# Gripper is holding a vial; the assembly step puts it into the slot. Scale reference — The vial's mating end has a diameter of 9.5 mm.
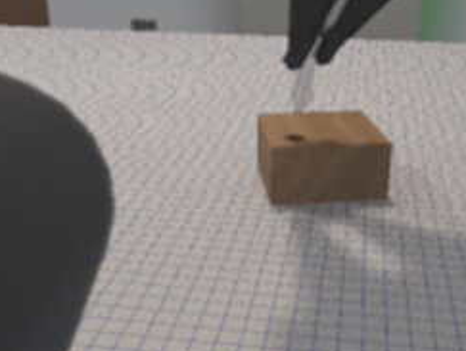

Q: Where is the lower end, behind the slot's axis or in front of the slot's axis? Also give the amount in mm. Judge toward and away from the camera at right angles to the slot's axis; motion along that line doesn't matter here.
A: Can't tell exactly from this view: somewhere between 5 mm in front and 7 mm behind. I'd look again from closer, or from another side.
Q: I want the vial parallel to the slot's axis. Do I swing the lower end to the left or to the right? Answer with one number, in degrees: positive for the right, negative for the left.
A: 7
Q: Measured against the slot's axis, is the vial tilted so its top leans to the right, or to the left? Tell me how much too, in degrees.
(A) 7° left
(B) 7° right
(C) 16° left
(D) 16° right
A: B
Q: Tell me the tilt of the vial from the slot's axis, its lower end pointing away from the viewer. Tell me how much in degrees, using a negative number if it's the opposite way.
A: 1
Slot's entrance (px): (295, 137)
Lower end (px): (297, 114)
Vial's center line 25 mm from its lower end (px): (306, 63)
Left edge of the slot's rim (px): (284, 137)
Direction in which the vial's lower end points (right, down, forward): [-0.14, 0.90, 0.41]
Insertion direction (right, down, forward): [-0.01, 0.92, 0.40]
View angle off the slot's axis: 71°
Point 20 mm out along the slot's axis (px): (296, 97)
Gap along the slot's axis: 11 mm
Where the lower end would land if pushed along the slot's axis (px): (297, 137)
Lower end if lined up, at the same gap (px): (295, 115)
